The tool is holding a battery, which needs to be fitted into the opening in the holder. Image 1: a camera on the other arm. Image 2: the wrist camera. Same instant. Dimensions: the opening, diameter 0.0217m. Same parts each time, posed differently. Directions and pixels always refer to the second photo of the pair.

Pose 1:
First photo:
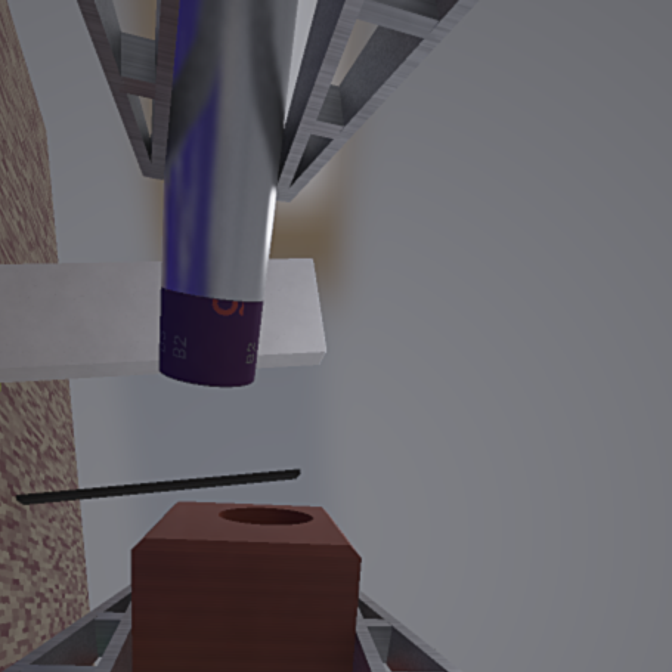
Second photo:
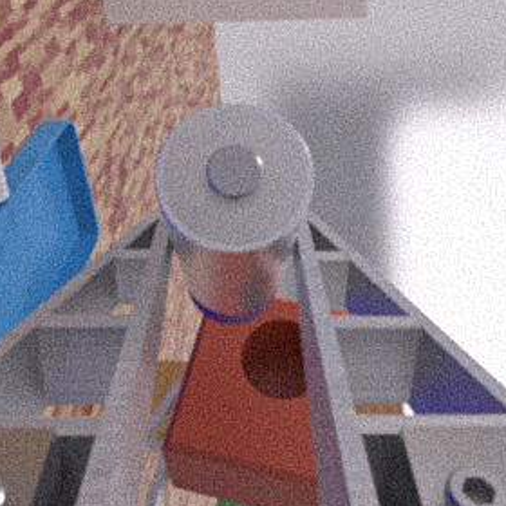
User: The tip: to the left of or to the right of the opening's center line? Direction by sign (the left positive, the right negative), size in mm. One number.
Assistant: 13.4
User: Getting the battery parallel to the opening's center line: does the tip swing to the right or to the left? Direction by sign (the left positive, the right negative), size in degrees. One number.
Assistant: -2
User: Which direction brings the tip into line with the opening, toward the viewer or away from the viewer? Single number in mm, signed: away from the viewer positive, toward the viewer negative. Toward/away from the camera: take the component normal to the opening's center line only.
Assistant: -5.8
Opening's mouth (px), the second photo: [282, 357]
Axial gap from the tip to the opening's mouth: 30.2 mm

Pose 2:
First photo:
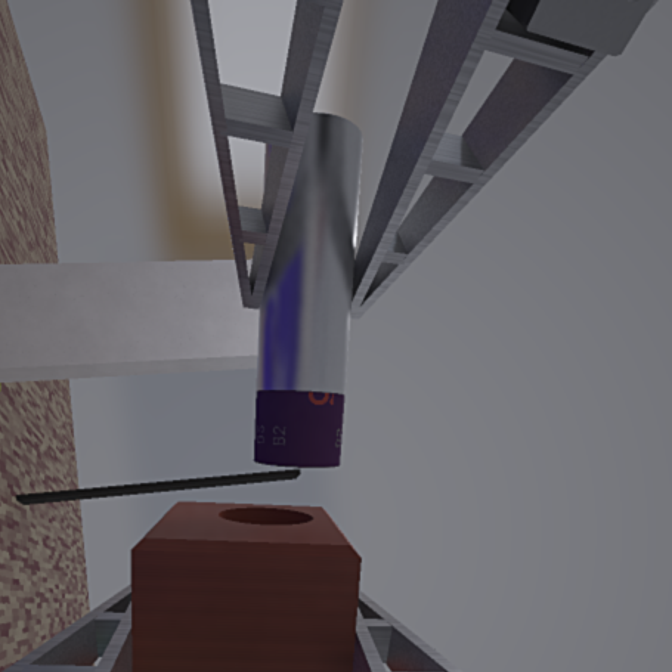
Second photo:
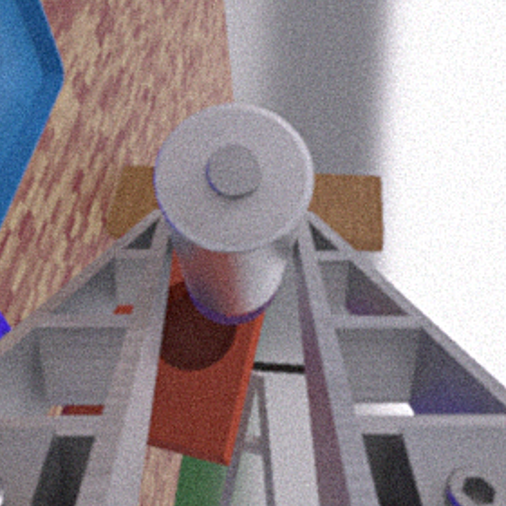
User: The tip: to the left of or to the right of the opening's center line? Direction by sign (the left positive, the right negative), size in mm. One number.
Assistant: -9.5
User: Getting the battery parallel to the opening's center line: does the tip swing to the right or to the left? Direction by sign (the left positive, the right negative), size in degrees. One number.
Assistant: 0
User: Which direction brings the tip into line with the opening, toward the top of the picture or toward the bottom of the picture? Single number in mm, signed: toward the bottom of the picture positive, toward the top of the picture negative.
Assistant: 8.9
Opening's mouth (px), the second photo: [192, 323]
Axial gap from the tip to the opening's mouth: 11.0 mm

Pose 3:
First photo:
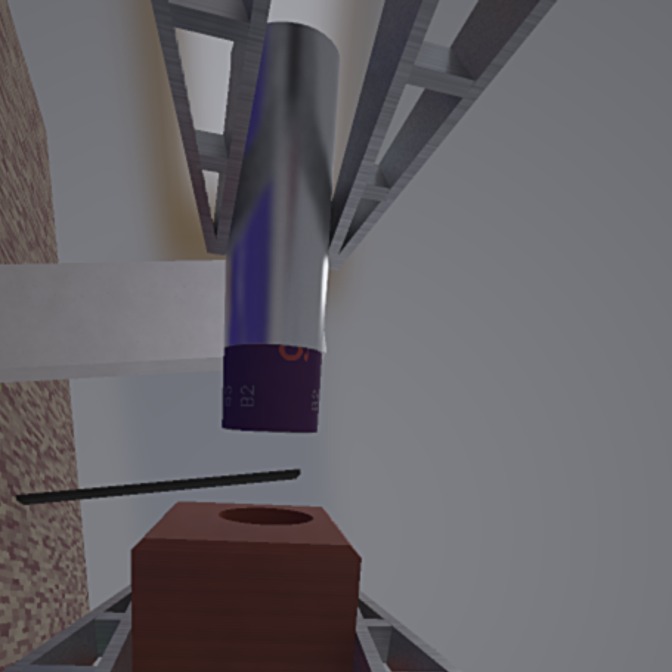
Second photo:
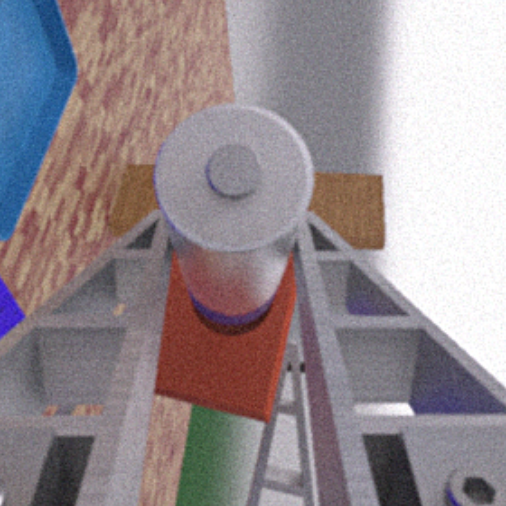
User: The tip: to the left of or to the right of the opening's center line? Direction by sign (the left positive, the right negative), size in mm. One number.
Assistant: 0.0
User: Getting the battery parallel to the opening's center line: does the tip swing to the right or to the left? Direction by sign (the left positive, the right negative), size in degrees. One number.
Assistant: 0
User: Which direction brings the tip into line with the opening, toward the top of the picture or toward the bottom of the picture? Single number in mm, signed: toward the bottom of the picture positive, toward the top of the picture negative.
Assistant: 0.0
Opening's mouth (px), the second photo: [232, 292]
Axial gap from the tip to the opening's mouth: 18.8 mm
